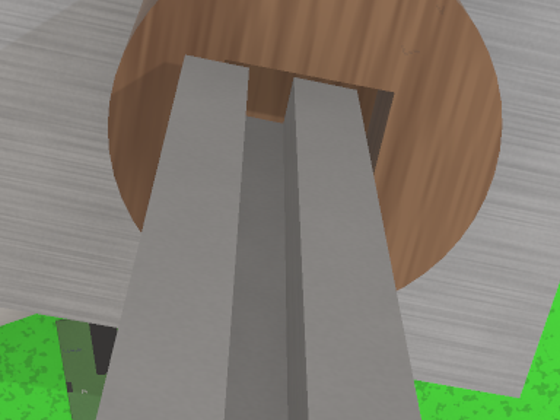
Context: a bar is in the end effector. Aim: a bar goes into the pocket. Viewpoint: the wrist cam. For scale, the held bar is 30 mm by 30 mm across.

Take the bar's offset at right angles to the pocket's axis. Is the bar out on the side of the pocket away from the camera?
No

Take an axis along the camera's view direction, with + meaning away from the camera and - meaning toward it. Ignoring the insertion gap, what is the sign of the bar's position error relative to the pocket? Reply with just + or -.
-

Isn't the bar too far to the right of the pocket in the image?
No
